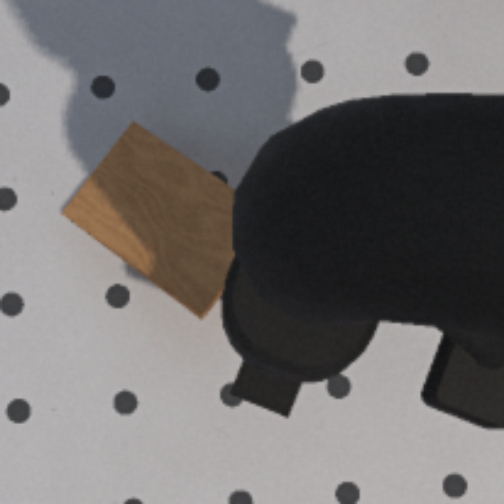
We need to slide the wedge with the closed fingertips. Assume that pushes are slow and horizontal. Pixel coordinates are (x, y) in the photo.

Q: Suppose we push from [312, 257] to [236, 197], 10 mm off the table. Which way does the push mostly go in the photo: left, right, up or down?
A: left

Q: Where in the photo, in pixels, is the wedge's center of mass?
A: [187, 232]

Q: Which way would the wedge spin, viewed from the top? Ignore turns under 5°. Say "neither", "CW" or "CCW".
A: CCW
